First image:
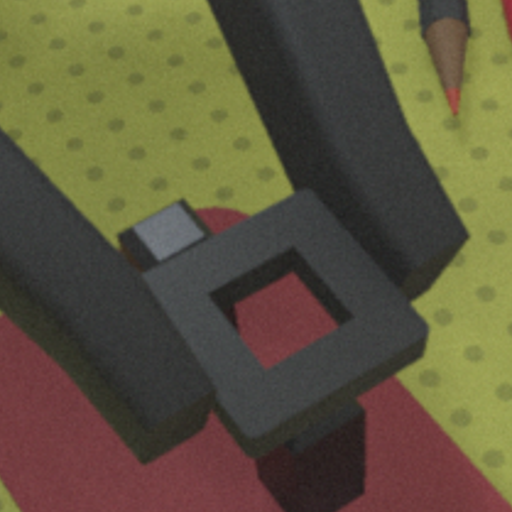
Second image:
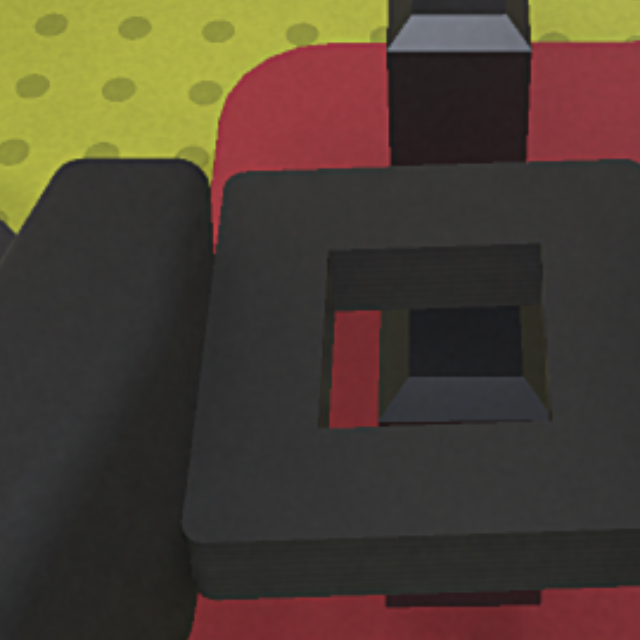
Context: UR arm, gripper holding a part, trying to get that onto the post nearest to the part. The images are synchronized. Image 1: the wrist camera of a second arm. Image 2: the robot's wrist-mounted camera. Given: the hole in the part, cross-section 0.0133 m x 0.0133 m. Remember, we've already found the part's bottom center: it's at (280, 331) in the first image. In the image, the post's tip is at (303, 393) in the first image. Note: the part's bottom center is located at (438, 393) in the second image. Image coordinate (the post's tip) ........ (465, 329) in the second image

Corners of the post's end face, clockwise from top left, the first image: (263, 388), (310, 359), (343, 399), (296, 428)
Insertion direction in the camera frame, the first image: [0.04, 0.51, 0.86]
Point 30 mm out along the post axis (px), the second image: (469, 4)
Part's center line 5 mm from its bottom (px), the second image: (435, 340)
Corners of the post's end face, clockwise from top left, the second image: (409, 283), (518, 282), (523, 376), (408, 377)
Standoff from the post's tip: 3.9 mm
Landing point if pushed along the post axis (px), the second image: (438, 428)
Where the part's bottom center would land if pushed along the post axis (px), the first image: (281, 347)
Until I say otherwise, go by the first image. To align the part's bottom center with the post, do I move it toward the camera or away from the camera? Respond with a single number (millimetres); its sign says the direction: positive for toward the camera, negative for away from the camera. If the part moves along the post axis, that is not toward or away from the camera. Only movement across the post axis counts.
+7.4
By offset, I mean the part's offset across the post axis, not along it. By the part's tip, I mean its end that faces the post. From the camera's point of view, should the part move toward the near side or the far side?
Toward the near side.
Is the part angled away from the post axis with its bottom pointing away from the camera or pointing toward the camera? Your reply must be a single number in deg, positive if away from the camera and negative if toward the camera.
+2
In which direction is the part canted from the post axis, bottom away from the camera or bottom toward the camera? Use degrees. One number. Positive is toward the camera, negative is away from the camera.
-2
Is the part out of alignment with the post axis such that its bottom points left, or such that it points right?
Left
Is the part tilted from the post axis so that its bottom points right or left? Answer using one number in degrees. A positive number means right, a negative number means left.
-4
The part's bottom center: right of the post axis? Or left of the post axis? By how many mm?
Left, 2.2 mm
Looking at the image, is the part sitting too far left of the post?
Yes
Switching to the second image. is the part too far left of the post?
yes
